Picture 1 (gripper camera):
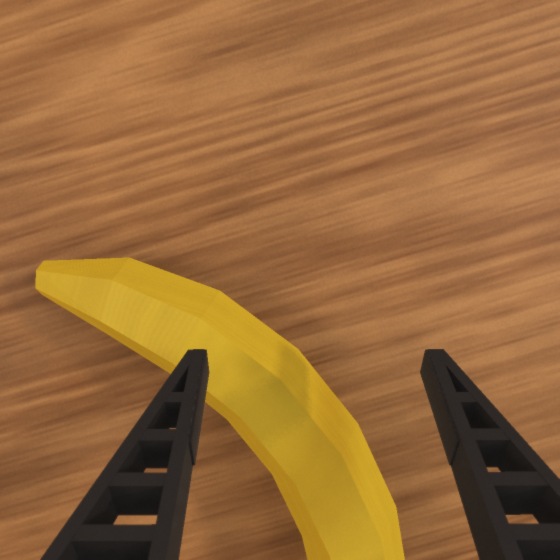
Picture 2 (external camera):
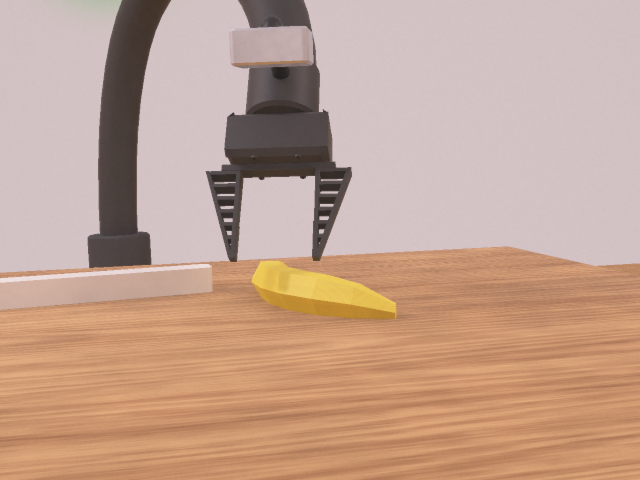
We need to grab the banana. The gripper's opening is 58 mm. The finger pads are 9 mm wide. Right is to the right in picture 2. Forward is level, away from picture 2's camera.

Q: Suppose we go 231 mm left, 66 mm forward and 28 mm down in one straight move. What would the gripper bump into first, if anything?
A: The hammer
